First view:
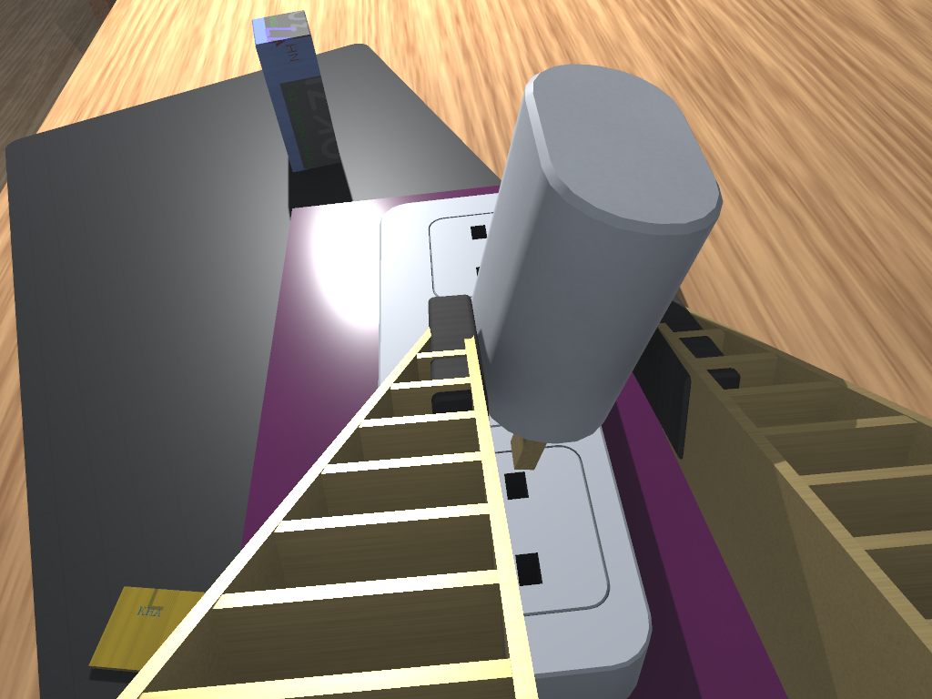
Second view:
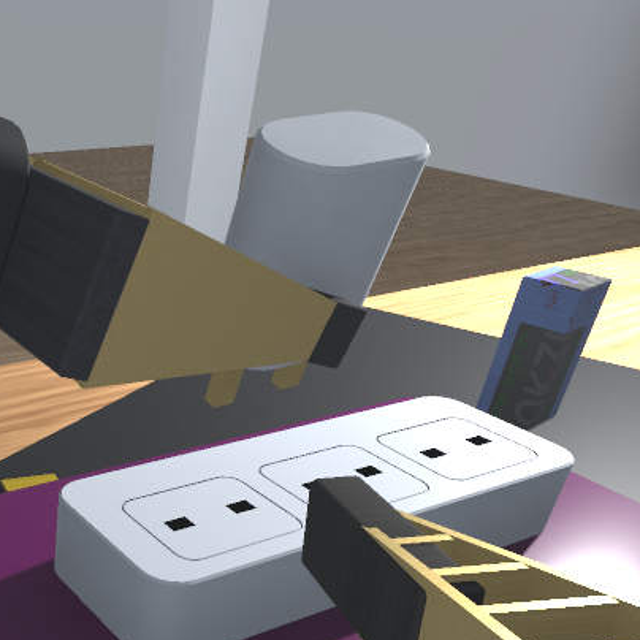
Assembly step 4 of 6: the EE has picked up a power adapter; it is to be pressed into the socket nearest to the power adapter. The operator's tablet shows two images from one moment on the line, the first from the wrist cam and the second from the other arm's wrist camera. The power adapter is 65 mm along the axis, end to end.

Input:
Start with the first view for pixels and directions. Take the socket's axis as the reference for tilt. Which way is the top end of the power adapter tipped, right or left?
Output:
It's tipped right.
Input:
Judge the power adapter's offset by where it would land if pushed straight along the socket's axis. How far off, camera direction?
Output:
6.4 mm too far from the camera.
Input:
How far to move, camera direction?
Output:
6.4 mm toward the camera.
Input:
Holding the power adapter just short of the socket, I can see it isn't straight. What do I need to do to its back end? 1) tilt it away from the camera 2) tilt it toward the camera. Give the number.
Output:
1
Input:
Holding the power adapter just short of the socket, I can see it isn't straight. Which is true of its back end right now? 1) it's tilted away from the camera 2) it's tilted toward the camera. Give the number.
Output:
2
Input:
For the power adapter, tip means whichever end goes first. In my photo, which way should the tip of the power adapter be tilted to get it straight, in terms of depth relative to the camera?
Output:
Toward the camera
